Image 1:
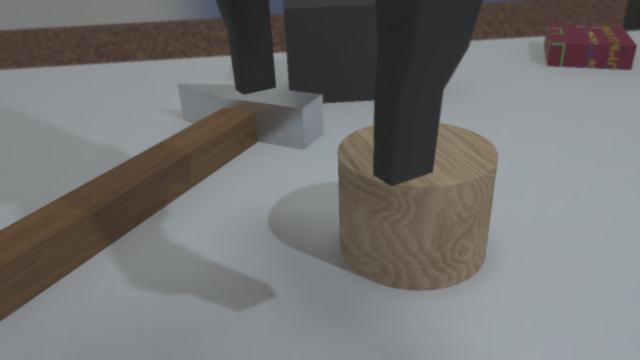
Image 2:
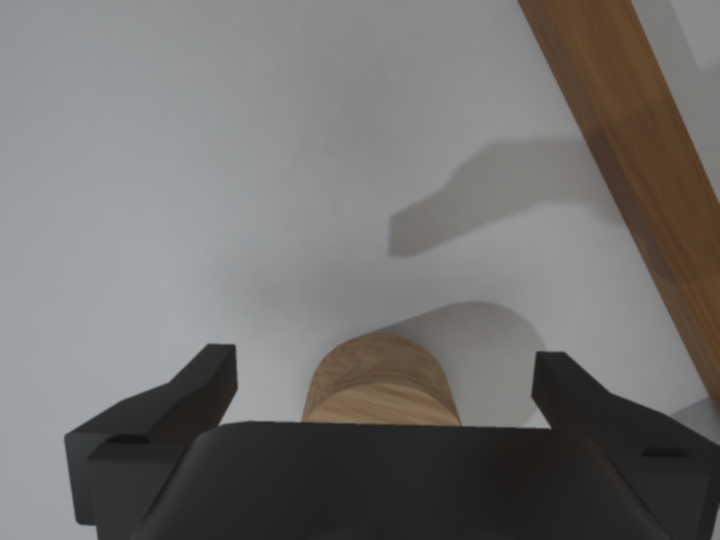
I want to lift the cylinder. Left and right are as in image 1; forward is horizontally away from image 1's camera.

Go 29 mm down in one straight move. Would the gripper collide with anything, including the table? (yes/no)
no
